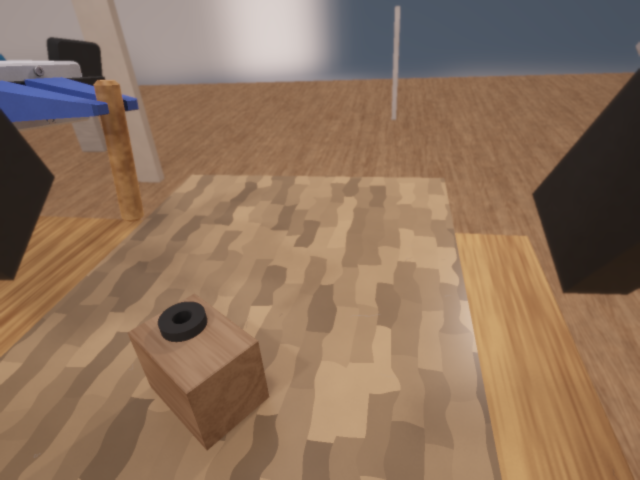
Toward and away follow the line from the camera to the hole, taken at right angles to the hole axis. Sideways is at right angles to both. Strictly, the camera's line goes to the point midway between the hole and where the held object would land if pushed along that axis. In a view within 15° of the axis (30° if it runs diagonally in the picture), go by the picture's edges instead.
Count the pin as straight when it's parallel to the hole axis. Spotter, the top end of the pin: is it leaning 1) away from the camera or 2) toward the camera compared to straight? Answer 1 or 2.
1
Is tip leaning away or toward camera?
toward
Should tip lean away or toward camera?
away
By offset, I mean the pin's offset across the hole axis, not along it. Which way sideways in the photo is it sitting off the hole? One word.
left
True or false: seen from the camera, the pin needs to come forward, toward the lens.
True
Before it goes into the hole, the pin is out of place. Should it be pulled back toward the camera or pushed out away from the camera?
Pulled back
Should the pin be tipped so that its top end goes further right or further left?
left
